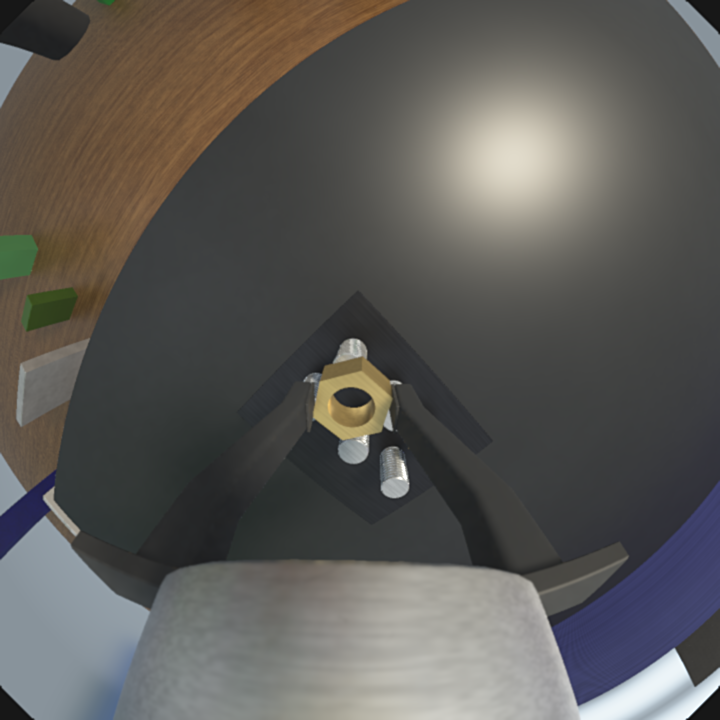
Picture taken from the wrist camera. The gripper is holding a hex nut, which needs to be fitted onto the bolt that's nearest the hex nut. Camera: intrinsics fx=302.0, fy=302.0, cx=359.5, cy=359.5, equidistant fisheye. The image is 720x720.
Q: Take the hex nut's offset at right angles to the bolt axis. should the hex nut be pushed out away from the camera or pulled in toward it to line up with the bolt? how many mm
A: pulled in toward the camera, 1 mm

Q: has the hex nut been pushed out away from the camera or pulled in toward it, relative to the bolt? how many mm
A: pushed out away from the camera, 1 mm

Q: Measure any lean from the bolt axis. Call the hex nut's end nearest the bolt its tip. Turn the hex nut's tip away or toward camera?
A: away

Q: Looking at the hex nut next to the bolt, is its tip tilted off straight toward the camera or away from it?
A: Its tip is tilted off toward the camera.

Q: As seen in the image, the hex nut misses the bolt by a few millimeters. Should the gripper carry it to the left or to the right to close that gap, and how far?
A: To the left, 5 mm

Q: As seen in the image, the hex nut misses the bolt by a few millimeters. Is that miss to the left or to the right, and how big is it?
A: To the right, 5 mm
